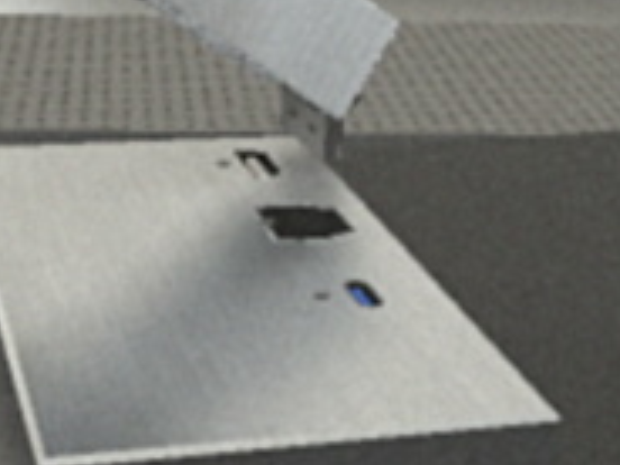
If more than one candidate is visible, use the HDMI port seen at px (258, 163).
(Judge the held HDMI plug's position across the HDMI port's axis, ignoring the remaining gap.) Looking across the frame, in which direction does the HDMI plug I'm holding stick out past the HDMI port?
To the right.
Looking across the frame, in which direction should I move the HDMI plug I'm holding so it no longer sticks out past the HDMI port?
To the left.
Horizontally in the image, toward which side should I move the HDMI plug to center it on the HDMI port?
The left.
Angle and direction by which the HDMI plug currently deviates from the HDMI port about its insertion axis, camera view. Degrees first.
14° counterclockwise
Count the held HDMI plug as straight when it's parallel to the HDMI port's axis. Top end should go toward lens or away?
away
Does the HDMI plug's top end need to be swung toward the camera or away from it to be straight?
The top end needs to be swung away from the camera.
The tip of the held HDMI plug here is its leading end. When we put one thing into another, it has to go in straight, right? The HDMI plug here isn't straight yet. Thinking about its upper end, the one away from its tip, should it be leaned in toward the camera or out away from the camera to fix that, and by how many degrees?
Out away from the camera, 10 degrees.
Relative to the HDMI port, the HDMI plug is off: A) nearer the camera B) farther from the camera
B
